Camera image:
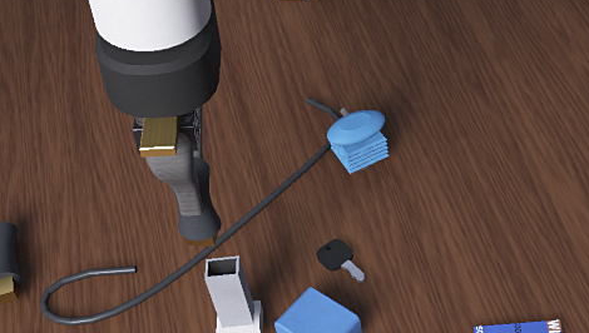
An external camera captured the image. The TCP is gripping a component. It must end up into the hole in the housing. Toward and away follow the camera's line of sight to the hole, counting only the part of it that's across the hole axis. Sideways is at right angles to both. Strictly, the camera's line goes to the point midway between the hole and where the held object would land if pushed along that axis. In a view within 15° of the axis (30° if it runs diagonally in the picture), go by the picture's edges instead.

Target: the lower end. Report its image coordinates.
(203, 239)
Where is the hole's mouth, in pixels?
(222, 267)
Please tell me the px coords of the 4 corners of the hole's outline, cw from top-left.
(208, 261), (236, 258), (235, 273), (207, 276)
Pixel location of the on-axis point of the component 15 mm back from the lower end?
(199, 223)
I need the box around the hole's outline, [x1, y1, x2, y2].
[207, 258, 236, 276]
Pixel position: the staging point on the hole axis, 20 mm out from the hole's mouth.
(215, 247)
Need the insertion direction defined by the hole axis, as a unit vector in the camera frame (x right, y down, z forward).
[0.05, 0.69, 0.72]
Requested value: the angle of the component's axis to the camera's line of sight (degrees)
38.8 degrees
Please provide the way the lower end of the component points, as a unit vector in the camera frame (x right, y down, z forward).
[-0.02, 0.68, 0.73]
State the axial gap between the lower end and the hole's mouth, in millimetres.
28.9 mm
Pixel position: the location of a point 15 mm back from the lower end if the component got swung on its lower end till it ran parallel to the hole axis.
(197, 223)
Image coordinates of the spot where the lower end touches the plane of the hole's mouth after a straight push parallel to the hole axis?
(213, 268)
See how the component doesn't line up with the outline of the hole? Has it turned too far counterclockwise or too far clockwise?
clockwise
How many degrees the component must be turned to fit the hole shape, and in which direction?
9.4° counterclockwise
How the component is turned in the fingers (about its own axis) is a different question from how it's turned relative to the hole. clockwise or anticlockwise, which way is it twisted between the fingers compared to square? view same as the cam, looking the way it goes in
clockwise
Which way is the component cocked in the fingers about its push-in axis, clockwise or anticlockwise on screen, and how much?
clockwise, 9.4°
